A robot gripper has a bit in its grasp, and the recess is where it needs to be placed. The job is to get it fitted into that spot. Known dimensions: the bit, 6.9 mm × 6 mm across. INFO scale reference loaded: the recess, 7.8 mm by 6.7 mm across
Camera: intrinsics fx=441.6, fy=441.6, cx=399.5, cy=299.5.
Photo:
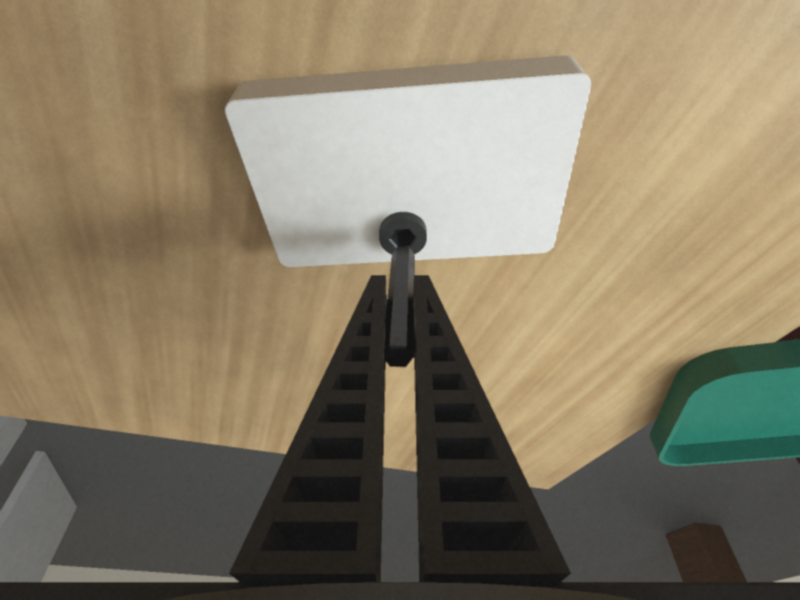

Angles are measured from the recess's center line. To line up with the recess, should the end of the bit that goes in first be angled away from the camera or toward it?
toward
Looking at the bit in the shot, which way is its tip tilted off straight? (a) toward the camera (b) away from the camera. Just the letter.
b
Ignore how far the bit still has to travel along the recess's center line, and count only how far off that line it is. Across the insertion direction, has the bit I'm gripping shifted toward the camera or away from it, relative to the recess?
It has shifted toward the camera.
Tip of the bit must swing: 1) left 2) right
1
